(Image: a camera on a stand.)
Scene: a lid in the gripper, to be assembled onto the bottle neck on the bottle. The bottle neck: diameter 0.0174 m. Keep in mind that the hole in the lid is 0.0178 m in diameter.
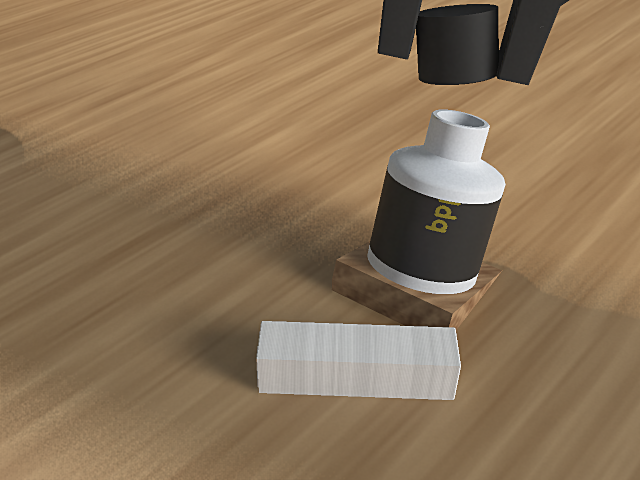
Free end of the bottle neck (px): (460, 118)
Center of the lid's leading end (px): (458, 76)
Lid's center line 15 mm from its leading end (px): (456, 22)
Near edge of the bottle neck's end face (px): (459, 126)
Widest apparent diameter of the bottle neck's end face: 59 px
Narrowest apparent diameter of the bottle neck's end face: 15 px
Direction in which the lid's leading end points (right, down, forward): [0.11, 0.91, 0.40]
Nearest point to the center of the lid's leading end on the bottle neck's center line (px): (471, 79)

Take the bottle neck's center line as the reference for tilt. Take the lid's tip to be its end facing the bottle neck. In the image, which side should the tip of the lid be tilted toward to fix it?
Left

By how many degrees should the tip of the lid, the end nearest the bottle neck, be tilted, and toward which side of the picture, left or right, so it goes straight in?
16° to the left

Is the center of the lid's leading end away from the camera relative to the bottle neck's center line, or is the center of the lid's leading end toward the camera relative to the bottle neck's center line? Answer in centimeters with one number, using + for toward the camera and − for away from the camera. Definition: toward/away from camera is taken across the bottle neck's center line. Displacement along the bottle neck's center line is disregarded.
-0.02

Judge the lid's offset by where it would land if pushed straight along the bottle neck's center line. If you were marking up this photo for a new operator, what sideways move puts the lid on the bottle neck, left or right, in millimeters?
Right, 3.8 mm

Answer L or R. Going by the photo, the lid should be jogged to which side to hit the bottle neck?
R
